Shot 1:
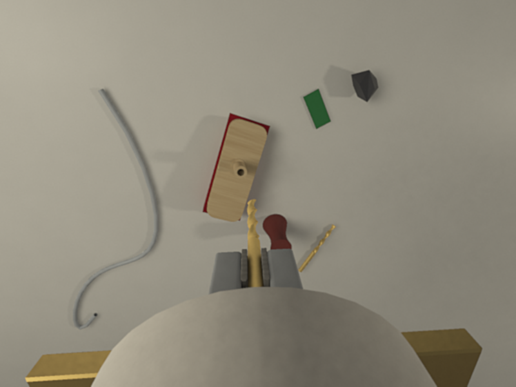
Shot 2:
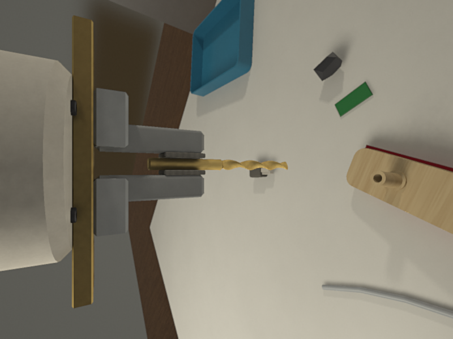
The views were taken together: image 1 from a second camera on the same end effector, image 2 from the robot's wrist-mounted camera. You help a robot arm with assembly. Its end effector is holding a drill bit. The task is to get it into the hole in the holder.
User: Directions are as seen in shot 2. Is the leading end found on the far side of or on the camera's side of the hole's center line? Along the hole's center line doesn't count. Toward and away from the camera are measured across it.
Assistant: far side

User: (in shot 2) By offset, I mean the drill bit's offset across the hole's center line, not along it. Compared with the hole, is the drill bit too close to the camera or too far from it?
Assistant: Too far

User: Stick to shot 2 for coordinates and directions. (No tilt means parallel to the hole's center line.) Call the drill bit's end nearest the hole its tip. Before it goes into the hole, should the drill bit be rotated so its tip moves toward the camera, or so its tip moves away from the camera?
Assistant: It should be rotated so its tip moves toward the camera.

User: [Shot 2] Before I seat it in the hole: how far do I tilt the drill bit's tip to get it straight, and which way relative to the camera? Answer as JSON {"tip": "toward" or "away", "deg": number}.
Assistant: {"tip": "toward", "deg": 4}

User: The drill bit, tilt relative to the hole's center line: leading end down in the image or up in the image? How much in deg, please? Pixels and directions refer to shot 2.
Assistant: 5° up

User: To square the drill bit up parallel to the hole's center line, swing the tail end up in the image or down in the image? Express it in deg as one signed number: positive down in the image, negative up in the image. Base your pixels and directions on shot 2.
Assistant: -5
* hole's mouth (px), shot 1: (240, 172)
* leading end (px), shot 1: (251, 201)
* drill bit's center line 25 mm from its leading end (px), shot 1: (252, 222)
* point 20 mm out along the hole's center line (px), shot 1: (242, 178)
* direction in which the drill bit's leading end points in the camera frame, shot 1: [-0.04, -0.38, 0.92]
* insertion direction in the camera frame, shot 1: [-0.14, -0.32, 0.94]
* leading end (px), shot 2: (286, 165)
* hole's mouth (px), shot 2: (377, 178)
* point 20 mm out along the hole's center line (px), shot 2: (359, 175)
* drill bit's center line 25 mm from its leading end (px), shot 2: (250, 165)
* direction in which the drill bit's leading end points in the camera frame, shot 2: [0.88, 0.00, 0.48]
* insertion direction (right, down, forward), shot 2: [0.90, 0.10, 0.42]
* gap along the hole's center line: 80.8 mm
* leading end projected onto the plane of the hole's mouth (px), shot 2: (374, 177)
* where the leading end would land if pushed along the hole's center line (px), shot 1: (241, 169)
